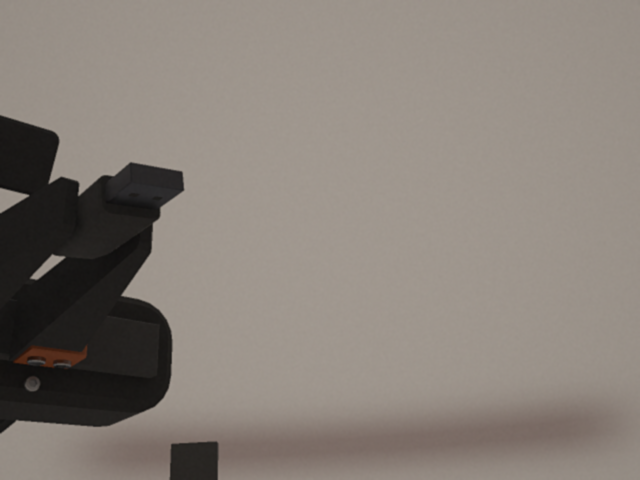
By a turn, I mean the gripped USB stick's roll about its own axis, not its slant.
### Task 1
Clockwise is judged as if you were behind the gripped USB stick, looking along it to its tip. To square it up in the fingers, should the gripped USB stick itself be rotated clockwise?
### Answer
No
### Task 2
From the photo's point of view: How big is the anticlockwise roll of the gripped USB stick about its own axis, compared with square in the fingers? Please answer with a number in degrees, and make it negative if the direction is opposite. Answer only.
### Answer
+8
